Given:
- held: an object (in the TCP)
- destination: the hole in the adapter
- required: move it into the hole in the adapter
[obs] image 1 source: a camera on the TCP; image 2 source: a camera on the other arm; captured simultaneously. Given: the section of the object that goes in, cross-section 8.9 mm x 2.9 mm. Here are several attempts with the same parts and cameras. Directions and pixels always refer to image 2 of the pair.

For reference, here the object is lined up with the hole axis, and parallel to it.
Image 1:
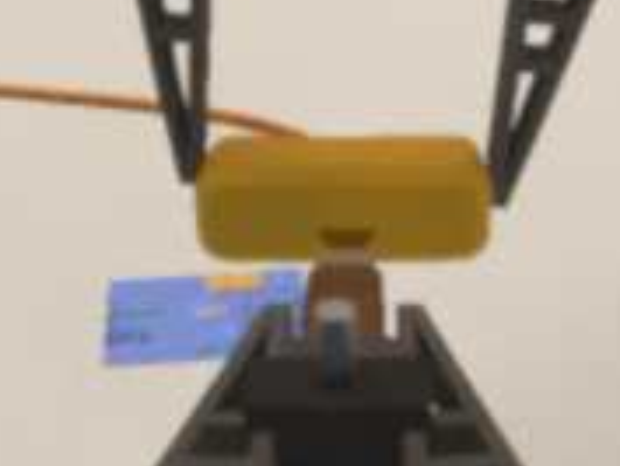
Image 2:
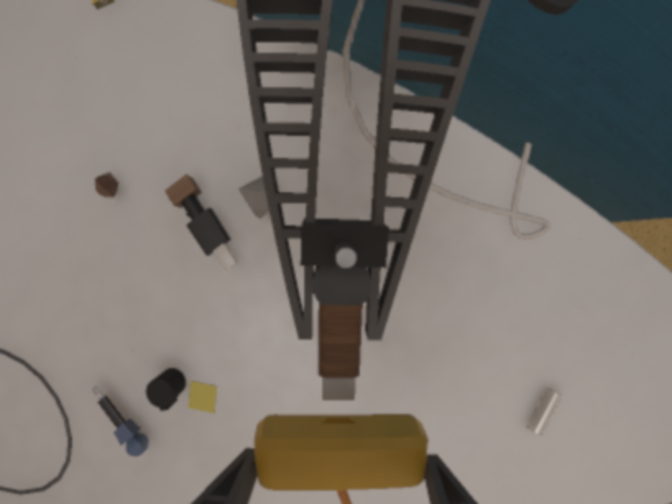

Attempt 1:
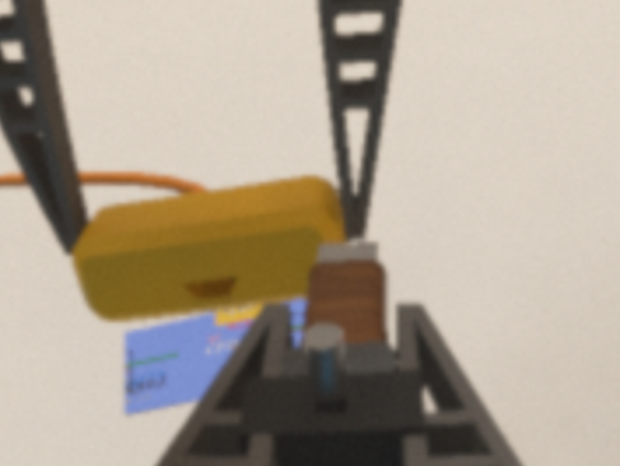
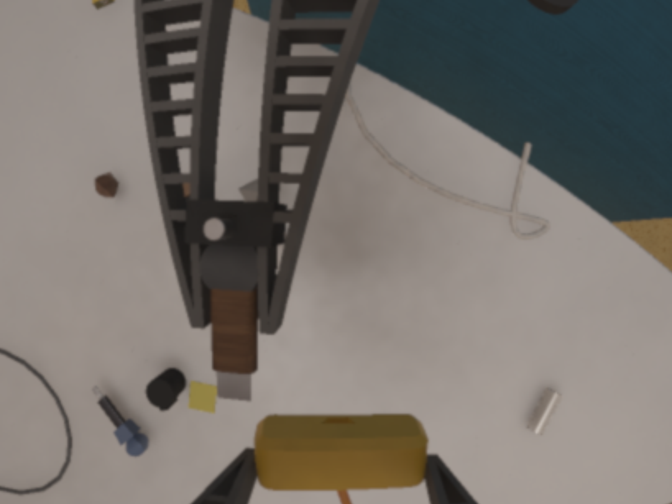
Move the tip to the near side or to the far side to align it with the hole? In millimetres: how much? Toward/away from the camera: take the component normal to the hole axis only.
far side, 7.6 mm
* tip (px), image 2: (235, 397)
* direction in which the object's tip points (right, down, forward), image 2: [-0.09, 0.98, 0.19]
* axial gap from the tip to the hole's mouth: 12.2 mm

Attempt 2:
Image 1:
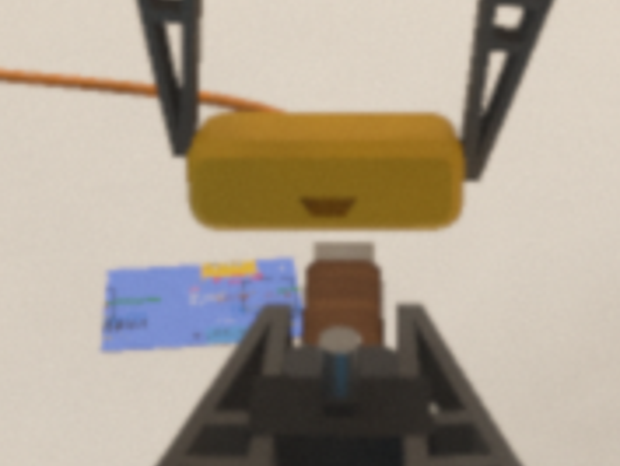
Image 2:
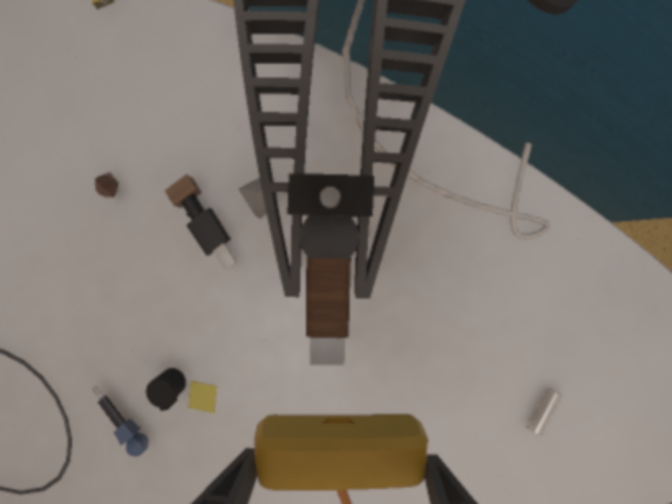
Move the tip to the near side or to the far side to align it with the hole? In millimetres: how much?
far side, 1.6 mm
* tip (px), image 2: (327, 363)
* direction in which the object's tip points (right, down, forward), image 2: [-0.05, 0.98, 0.18]
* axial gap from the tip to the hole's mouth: 18.2 mm

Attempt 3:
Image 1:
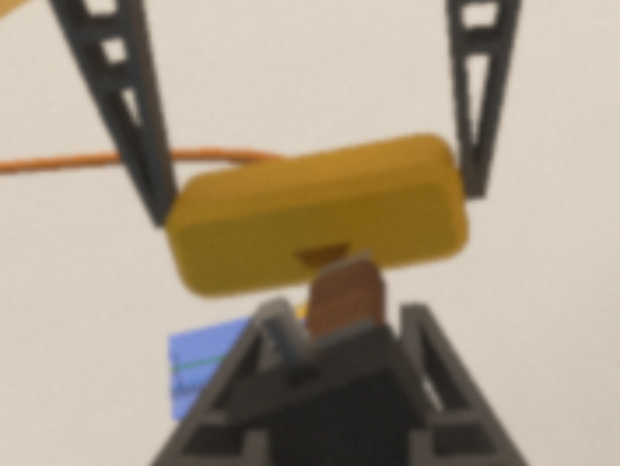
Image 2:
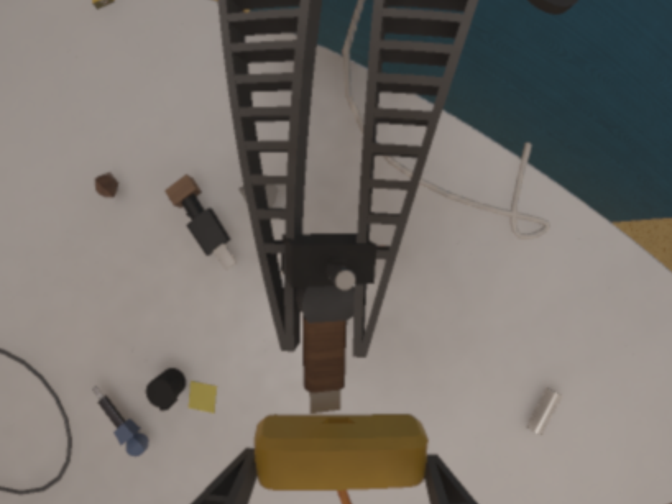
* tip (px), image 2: (324, 409)
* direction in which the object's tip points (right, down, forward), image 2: [-0.08, 0.94, 0.32]
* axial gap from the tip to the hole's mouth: 3.2 mm
